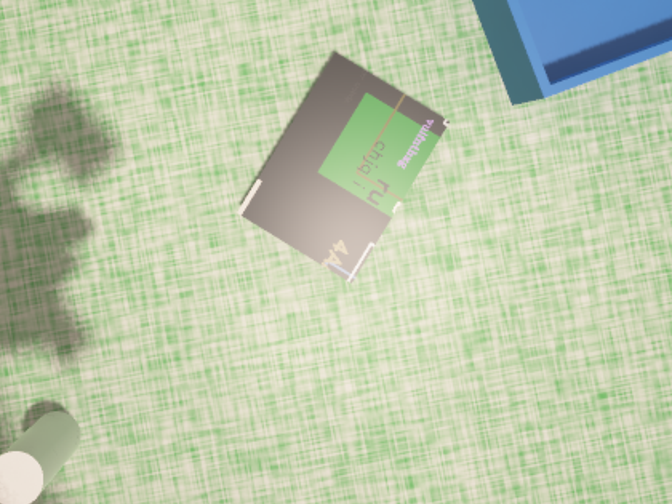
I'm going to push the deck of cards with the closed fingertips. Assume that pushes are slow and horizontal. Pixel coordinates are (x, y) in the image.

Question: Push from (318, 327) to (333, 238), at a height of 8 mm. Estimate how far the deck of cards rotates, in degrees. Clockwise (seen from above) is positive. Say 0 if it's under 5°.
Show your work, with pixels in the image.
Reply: In the image, it goes mostly up.
The center of mass is at (343, 166).
The push's line passes through the center of mass.
Pushing up, through the center of mass, slides it with almost no turn.
Answer: 0
